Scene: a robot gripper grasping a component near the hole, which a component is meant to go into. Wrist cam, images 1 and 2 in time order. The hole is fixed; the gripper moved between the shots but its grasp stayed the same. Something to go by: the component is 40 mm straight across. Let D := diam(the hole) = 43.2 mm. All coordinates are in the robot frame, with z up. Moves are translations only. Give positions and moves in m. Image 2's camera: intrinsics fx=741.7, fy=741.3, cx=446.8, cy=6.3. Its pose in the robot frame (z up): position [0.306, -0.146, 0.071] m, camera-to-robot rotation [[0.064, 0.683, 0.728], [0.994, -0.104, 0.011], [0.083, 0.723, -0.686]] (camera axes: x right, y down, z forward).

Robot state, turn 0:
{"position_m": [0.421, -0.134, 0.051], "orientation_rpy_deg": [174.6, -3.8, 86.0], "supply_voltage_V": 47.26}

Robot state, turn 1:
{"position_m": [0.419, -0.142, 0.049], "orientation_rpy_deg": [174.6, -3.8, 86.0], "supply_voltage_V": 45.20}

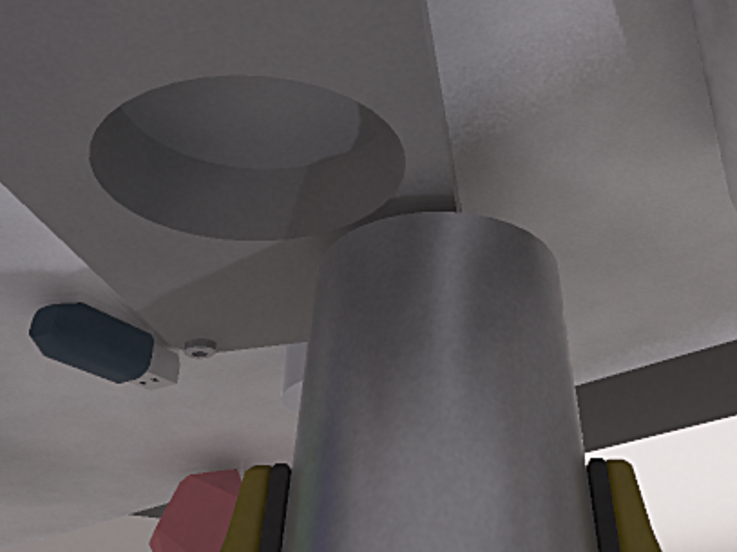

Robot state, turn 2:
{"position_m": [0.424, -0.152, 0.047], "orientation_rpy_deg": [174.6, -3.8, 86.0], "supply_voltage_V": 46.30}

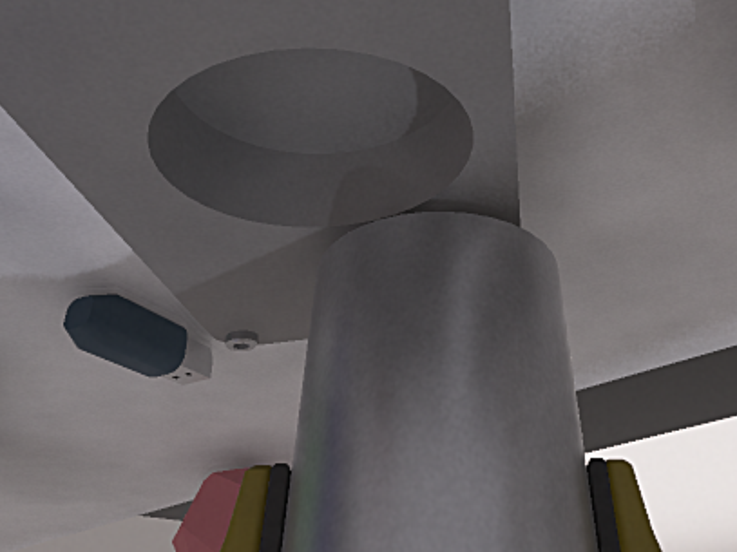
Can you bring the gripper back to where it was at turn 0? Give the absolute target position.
[0.421, -0.134, 0.051]
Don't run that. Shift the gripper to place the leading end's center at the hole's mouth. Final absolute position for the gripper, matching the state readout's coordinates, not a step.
[0.390, -0.166, 0.042]
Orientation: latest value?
[174.6, -3.8, 86.0]
